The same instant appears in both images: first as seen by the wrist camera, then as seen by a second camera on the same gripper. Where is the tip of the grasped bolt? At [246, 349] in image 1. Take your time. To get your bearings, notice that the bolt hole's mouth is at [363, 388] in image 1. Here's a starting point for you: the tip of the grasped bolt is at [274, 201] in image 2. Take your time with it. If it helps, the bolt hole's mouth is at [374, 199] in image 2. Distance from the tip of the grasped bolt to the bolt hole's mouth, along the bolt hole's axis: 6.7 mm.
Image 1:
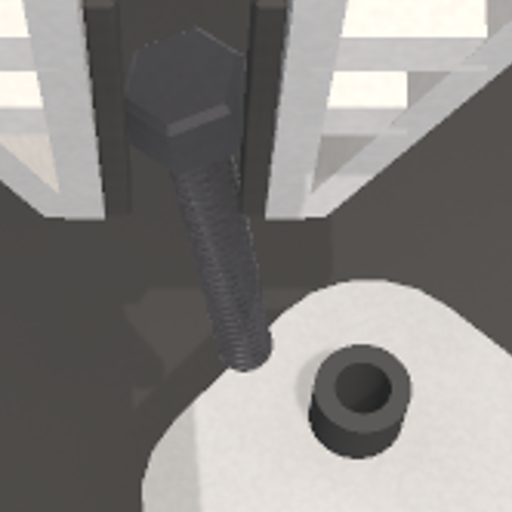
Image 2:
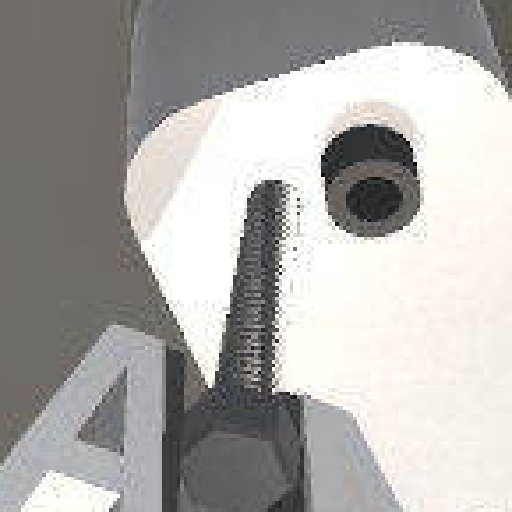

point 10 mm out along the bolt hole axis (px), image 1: [377, 331]
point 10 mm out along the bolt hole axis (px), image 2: [386, 271]
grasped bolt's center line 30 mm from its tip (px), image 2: [239, 436]
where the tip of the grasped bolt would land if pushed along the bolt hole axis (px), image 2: [270, 154]
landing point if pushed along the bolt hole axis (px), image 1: [243, 386]

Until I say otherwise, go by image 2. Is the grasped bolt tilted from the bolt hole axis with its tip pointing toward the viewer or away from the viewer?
away

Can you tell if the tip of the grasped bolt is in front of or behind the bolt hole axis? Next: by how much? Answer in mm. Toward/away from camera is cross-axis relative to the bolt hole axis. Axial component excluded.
in front, 6.8 mm

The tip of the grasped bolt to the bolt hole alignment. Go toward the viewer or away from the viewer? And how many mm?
away, 6.8 mm

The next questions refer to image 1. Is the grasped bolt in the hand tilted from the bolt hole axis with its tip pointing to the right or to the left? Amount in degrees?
right, 10.1 degrees

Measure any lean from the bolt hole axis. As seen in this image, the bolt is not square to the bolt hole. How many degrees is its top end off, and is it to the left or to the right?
10.1 degrees, to the left
